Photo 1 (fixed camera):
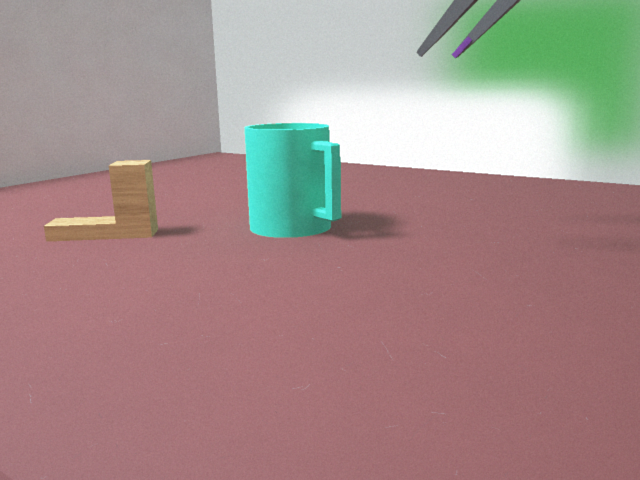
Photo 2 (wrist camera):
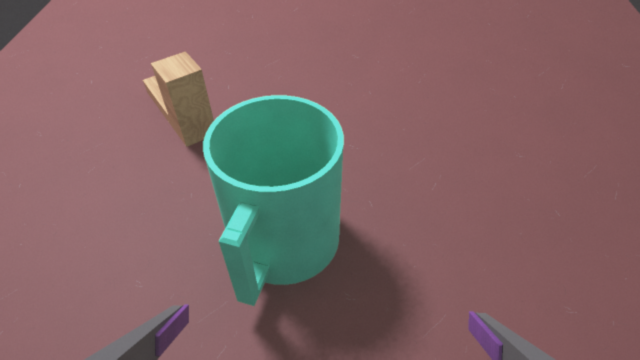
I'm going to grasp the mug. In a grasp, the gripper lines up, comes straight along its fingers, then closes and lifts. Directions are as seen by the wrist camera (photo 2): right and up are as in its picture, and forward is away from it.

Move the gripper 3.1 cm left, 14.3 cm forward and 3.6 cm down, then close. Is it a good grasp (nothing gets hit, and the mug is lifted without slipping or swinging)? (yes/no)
no

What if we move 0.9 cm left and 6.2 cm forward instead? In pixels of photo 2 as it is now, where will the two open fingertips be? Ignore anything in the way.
(210, 269) and (398, 274)

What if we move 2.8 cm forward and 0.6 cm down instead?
(212, 306) and (441, 311)

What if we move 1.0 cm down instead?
(189, 348) and (468, 355)

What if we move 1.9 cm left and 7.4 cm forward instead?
(195, 264) and (371, 268)

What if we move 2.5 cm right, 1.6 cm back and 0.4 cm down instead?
(268, 349) and (590, 358)

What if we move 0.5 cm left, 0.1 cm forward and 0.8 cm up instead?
(175, 283) and (450, 289)
